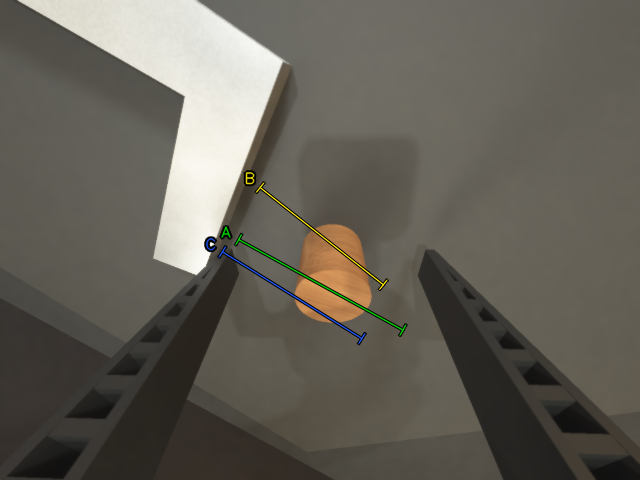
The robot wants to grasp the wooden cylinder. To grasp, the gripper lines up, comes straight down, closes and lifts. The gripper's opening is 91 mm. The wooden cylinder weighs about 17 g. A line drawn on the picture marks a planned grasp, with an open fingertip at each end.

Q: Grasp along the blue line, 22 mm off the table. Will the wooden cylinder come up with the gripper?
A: No.
